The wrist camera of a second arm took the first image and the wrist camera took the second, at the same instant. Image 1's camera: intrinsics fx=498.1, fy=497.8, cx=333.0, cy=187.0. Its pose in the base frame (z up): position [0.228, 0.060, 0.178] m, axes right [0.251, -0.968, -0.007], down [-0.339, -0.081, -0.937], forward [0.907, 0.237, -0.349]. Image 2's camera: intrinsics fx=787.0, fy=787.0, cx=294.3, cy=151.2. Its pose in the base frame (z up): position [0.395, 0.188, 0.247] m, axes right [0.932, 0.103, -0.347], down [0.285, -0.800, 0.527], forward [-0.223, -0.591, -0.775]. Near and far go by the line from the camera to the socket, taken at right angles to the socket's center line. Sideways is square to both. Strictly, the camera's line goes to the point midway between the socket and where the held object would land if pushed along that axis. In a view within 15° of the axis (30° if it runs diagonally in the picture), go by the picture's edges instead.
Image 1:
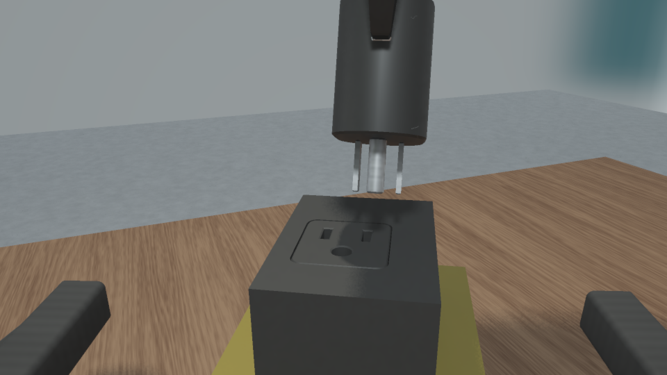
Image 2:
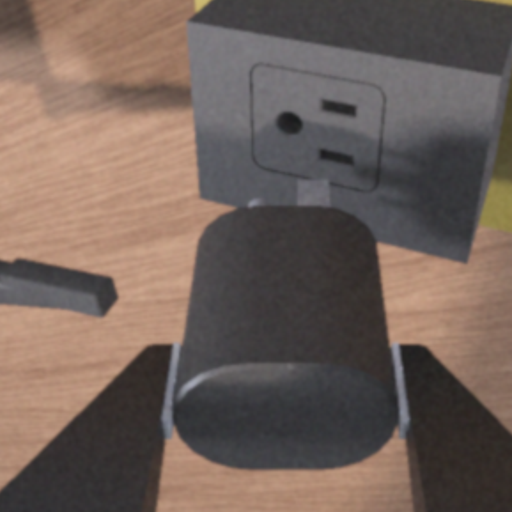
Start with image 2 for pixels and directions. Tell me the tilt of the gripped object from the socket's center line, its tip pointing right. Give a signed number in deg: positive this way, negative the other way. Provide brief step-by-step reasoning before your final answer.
Tip at (287, 205)
50 mm back along its center line: (285, 408)
If it were straight, that would be at (176, 388)
The difference has a component of 102.2 px right
At about 6.35 px/mm, that's 102.2 / 6.35 = 16.1 mm
Its tail end leans asin(16.1 / 50) = 19° that way, so its tip points left
=> -19
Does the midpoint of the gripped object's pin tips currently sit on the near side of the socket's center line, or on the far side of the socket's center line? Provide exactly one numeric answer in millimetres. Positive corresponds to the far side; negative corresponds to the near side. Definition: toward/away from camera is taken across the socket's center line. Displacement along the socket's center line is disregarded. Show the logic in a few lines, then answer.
Image 2: tip at (287, 205), socket at (314, 129)
Image 1: tip at (375, 193), socket at (344, 241)
Let g be the gap along the axis, d the offset away from image 2's camera, and s the offset to the right in image 2
s ≈ 3.8 mm
In image 2 it looks 16.4 mm out along the axis: 0.6 g + 0.8 d - 0.01 s = 16.4
In image 1 it looks 13.9 mm out along the axis: 0.89 g - 0.24 d + 0.38 s = 13.9
Solving: g = 16.2 mm, d = 8.4 mm
=> 8.4
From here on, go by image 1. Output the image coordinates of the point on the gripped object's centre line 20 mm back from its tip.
(380, 123)
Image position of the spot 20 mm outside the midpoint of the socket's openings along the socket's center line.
(344, 179)
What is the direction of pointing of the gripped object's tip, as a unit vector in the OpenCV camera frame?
[-0.06, 1.00, 0.01]
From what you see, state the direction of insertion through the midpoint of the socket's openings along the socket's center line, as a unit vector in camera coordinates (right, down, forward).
[0.01, 0.94, 0.35]
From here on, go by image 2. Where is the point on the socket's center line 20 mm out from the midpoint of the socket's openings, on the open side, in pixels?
(281, 180)
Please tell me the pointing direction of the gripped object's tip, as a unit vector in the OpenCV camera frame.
[0.00, -0.58, 0.82]
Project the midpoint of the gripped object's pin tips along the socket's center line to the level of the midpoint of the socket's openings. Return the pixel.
(313, 163)
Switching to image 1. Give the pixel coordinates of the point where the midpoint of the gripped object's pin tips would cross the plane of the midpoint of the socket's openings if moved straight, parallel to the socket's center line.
(374, 243)
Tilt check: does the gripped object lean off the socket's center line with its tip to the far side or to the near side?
near side
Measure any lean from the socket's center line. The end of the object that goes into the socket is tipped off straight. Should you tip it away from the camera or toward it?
away
